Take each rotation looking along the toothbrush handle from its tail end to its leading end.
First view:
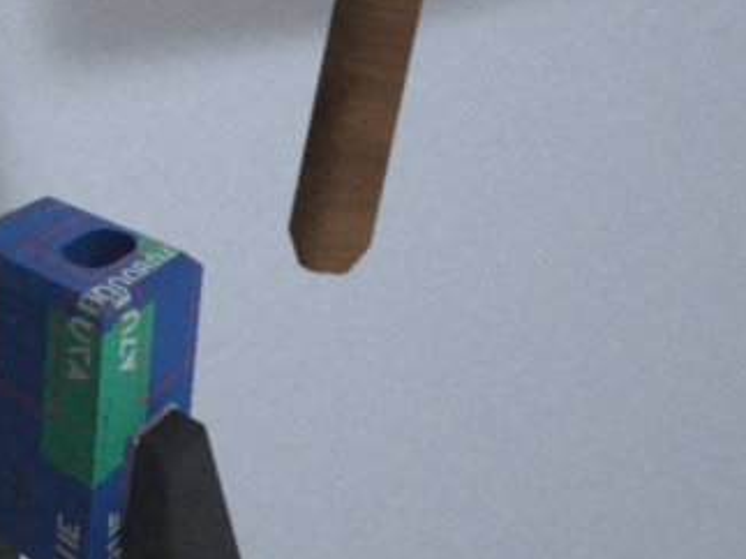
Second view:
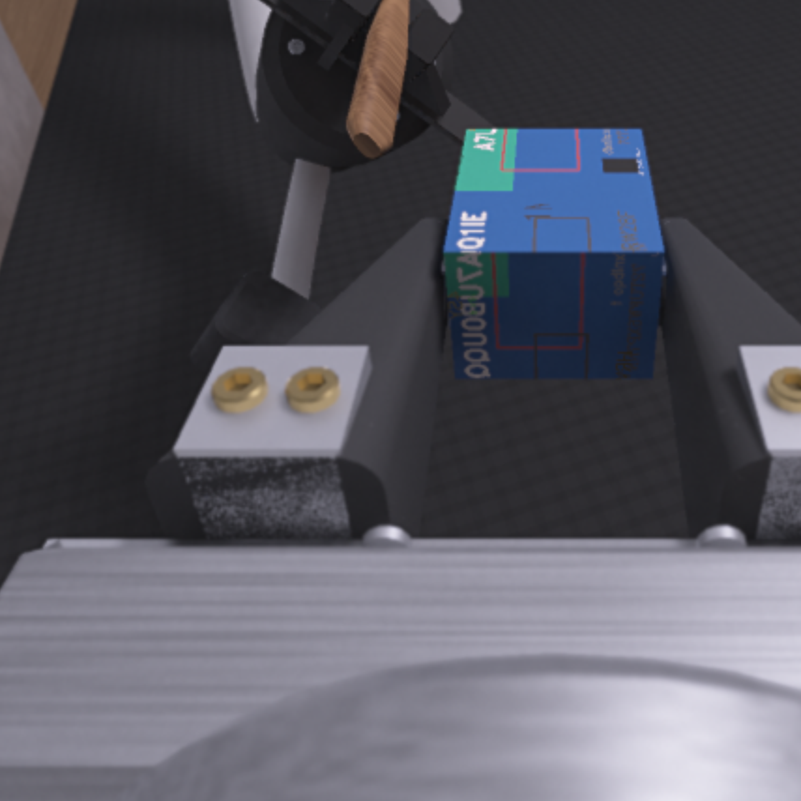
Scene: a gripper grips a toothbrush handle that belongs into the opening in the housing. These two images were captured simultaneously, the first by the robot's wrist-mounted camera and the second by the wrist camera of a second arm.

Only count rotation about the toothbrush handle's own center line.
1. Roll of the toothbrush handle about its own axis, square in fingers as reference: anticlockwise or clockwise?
Anticlockwise
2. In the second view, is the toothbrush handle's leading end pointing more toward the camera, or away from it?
Toward
